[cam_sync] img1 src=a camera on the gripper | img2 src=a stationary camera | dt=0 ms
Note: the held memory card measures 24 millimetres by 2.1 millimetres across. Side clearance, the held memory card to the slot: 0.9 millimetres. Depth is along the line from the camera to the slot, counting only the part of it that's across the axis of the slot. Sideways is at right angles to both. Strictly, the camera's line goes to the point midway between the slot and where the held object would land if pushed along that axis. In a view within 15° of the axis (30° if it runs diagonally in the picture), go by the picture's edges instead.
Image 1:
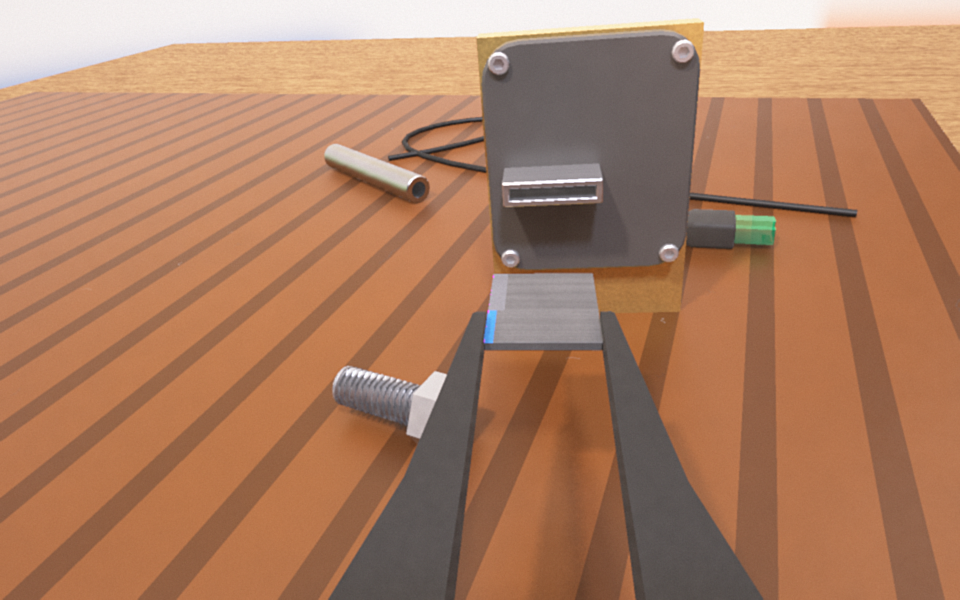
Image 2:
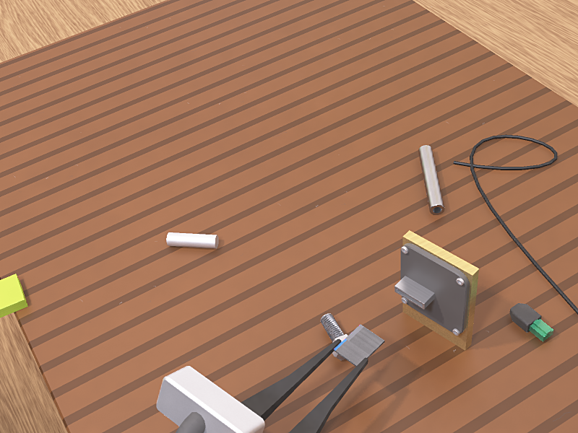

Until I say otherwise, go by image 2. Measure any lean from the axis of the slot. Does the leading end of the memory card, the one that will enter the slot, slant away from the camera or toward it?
away
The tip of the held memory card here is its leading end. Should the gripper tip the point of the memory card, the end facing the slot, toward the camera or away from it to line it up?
Toward the camera
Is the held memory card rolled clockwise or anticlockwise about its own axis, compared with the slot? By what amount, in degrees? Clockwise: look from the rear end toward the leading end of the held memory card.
clockwise, 2 deg
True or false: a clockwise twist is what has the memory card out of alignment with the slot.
True
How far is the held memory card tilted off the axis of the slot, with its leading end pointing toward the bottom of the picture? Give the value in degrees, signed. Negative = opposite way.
1
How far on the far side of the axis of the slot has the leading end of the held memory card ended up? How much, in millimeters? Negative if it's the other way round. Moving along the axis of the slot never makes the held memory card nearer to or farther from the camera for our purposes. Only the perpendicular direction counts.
6.0
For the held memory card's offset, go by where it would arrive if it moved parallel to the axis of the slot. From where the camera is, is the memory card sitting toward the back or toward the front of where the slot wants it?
back
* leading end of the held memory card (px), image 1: x=542, y=277
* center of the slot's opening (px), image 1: x=552, y=193
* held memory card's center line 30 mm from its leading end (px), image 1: x=542, y=341
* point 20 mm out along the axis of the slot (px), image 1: x=553, y=220
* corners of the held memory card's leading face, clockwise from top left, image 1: x=493, y=273, x=592, y=272, x=592, y=280, x=493, y=281
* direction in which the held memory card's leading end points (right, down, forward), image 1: [0.08, -0.47, 0.88]
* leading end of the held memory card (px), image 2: x=372, y=333
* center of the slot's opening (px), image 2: x=409, y=297
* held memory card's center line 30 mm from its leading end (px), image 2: x=347, y=356
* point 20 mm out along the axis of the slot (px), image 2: x=393, y=313
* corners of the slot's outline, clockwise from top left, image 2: x=396, y=288, x=422, y=304, x=422, y=307, x=396, y=291
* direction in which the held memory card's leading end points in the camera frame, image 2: [0.69, -0.53, 0.50]
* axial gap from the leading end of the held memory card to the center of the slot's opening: 42.0 mm
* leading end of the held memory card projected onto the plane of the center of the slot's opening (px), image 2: x=405, y=299
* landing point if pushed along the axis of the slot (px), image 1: x=542, y=210
